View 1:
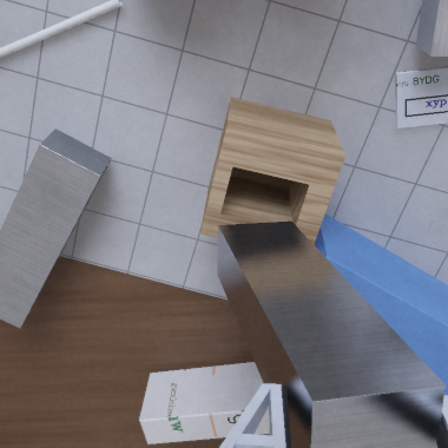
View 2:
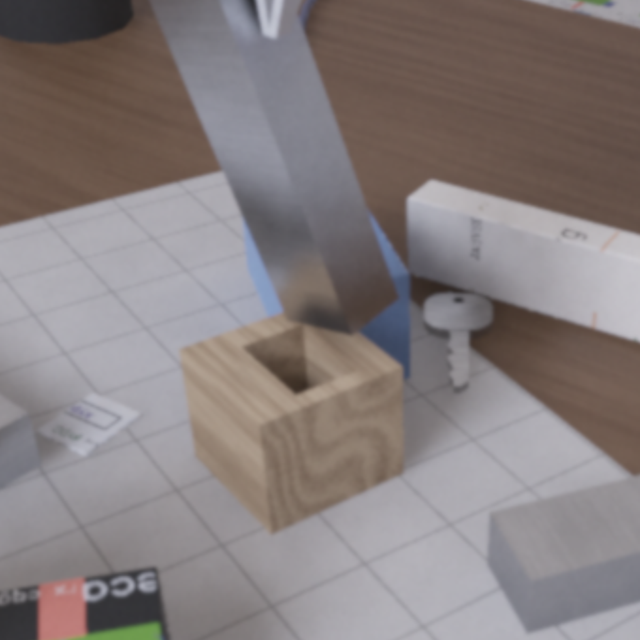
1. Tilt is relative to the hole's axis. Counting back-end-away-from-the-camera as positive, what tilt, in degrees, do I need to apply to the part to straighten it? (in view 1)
9 degrees
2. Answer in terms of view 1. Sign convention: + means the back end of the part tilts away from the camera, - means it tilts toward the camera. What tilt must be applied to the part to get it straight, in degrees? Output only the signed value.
+9
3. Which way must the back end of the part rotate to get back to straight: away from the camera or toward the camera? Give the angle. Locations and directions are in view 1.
Away from the camera, 9°
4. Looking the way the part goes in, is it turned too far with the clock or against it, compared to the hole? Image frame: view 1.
Against it
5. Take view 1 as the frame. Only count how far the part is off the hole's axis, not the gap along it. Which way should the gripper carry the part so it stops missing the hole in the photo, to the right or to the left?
It should carry it to the right.
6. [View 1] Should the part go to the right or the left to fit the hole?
It should go to the right.
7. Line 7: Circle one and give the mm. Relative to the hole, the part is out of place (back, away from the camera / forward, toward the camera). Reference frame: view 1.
Back, away from the camera, 13.6 mm
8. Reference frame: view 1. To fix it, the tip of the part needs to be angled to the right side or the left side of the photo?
It needs to be angled to the right side.
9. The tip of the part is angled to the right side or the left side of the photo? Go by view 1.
It is angled to the left side.
